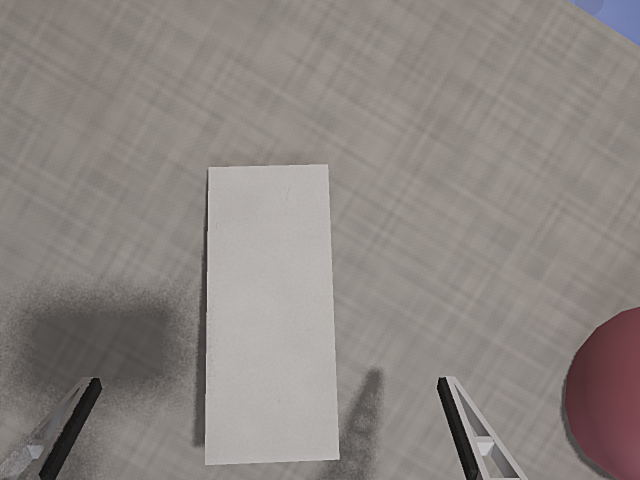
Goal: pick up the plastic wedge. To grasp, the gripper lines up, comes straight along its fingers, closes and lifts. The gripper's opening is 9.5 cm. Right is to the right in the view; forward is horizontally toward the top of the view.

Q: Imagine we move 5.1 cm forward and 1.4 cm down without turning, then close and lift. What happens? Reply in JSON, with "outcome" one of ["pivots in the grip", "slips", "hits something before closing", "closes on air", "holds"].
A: {"outcome": "closes on air"}

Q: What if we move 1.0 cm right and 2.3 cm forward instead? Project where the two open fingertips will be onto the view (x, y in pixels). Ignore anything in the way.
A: (136, 300) and (474, 301)

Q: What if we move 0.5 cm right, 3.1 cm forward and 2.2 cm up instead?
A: (77, 287) and (486, 288)
